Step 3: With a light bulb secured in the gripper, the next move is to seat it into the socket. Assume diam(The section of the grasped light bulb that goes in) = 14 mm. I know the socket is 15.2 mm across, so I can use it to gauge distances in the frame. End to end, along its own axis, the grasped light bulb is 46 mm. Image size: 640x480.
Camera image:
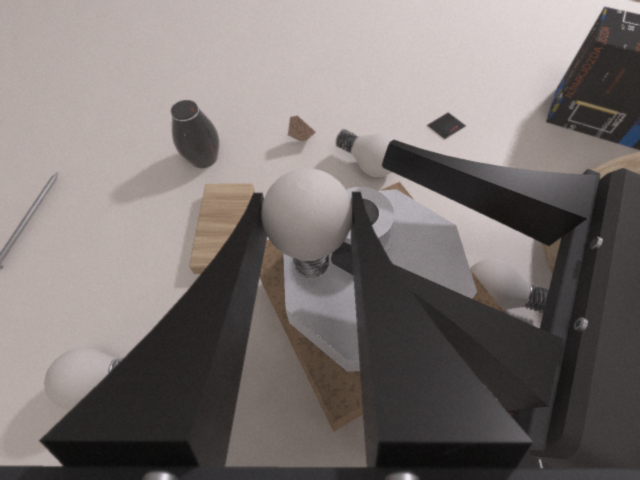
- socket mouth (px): (361,212)
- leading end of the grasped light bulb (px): (311,263)
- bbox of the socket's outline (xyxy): [343, 198, 379, 227]
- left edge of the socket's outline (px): (343,212)
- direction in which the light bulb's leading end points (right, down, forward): [0.02, 0.55, 0.83]
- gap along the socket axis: 2.4 mm
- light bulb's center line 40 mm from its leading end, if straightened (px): (305,201)
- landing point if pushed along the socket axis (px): (311,266)
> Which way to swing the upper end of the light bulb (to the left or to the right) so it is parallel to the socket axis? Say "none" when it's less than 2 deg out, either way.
none
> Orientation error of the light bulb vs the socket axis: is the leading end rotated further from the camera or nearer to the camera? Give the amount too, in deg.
nearer, 3 deg
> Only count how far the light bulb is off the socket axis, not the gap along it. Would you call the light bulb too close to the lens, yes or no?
Yes
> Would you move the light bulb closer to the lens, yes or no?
No
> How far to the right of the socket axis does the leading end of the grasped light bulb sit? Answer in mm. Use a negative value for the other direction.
-19.6
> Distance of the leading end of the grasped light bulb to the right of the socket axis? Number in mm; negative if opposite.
-19.6
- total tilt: 3 deg
